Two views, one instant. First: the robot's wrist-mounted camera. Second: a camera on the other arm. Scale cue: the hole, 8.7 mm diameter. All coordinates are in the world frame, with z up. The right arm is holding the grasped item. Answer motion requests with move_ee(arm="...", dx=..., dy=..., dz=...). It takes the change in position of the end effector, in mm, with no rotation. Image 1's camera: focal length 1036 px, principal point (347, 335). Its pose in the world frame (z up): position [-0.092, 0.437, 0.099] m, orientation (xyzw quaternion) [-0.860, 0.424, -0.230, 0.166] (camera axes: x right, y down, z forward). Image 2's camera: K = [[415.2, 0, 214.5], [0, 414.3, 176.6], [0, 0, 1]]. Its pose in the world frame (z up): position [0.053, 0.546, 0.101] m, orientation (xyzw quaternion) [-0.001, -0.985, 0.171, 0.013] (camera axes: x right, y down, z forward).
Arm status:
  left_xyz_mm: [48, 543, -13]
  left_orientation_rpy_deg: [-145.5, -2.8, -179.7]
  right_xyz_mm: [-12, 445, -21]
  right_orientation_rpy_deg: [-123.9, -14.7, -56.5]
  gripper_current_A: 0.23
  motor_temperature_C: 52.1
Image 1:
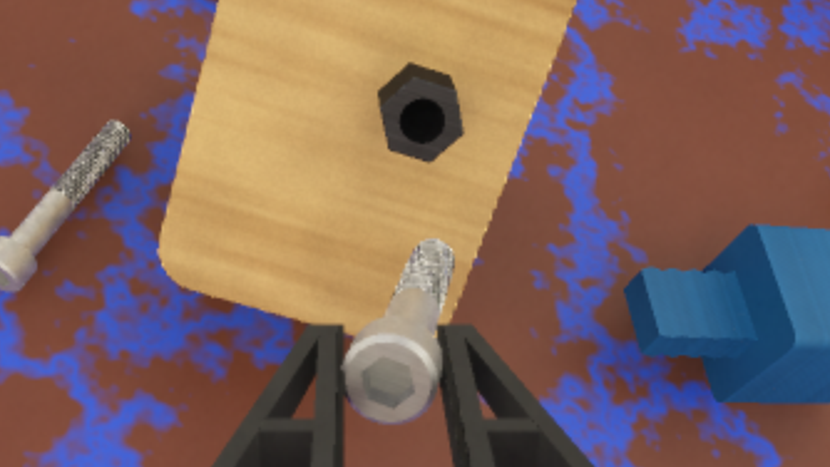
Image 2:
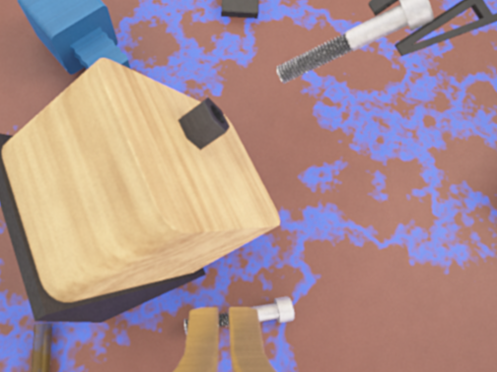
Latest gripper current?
0.23 A

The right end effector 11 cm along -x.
move_ee(arm="right", dx=-110, dy=0, dz=0)
